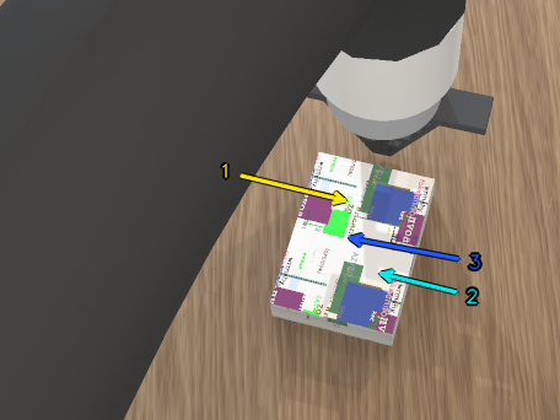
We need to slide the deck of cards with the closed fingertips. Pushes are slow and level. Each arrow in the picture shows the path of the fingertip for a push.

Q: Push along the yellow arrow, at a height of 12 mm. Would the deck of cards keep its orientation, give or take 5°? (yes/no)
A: no
